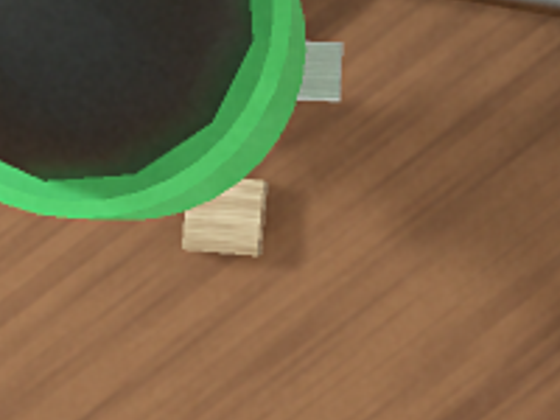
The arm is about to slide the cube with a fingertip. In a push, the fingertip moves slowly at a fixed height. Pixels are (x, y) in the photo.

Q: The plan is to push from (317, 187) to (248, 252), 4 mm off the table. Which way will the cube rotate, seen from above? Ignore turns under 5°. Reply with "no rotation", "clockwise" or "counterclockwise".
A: clockwise
